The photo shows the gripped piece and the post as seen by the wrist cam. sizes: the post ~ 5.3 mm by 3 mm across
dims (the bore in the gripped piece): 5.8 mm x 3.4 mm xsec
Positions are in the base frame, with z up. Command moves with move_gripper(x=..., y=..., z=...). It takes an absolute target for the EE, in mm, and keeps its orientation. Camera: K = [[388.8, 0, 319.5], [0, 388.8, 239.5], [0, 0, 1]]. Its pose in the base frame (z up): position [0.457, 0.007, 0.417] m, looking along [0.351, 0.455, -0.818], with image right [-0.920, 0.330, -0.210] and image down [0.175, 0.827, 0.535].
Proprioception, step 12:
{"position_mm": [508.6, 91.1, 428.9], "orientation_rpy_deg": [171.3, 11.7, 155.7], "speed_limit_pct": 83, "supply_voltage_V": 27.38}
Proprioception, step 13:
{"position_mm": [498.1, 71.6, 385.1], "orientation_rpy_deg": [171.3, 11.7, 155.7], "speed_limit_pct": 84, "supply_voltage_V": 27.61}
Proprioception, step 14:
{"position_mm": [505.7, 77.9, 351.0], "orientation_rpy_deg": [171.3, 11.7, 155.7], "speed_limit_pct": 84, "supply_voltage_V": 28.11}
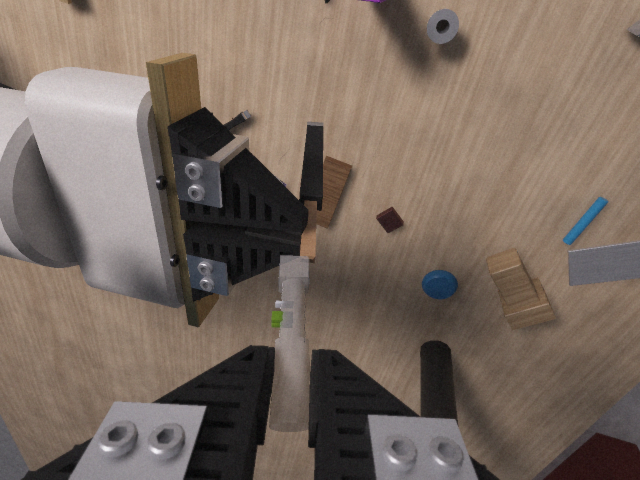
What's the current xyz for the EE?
[505.7, 77.9, 351.0]
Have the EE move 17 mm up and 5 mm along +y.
move_gripper(x=505.7, y=82.9, z=368.0)
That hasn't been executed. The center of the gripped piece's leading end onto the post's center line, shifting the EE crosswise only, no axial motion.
move_gripper(x=501.4, y=78.7, z=350.1)
